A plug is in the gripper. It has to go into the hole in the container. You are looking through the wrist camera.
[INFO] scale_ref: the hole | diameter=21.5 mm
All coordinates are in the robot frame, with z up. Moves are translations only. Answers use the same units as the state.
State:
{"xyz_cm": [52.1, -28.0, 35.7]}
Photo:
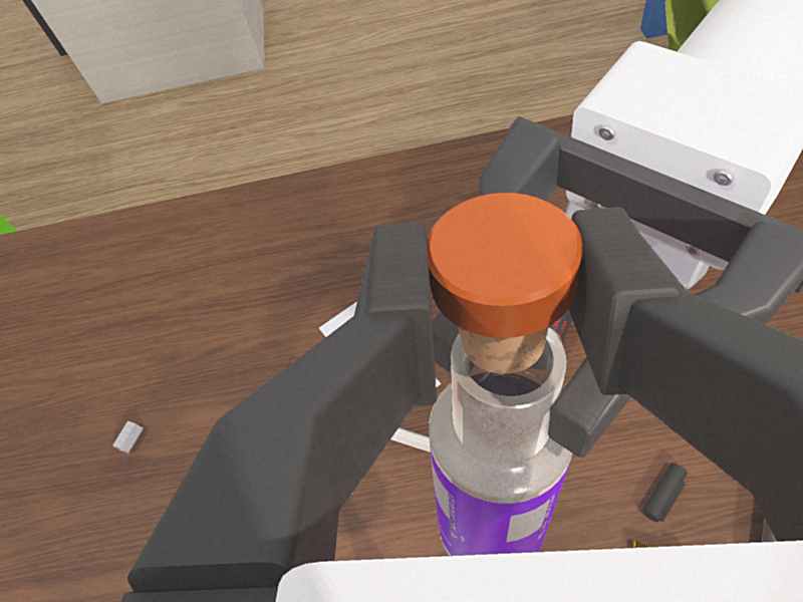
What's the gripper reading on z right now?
35.7

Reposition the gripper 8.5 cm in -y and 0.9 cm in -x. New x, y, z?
[51.2, -36.5, 35.7]
